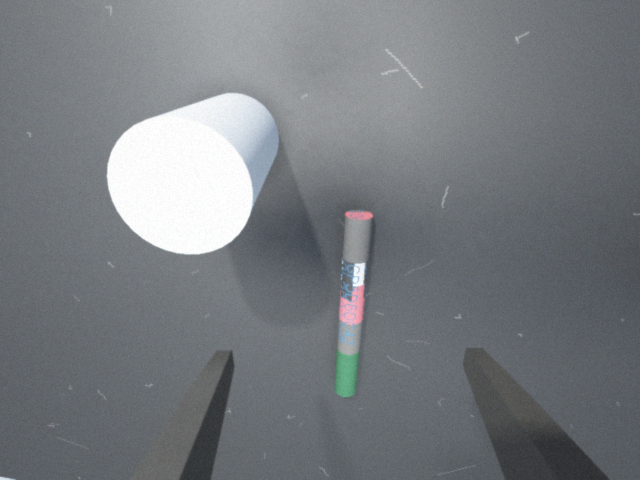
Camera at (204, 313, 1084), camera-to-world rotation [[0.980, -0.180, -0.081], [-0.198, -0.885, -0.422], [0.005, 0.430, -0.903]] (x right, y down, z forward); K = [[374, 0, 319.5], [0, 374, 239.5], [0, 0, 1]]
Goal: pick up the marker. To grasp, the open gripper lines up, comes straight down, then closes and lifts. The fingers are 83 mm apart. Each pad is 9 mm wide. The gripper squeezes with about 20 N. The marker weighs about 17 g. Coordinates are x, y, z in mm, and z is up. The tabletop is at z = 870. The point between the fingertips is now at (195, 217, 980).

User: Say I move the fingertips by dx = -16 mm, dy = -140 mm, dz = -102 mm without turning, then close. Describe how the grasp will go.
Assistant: The fingers miss it, and close on air.

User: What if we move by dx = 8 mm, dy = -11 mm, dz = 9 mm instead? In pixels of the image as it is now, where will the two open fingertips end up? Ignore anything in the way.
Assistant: (259, 395) and (496, 392)

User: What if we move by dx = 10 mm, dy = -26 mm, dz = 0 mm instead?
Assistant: (277, 404) and (491, 402)
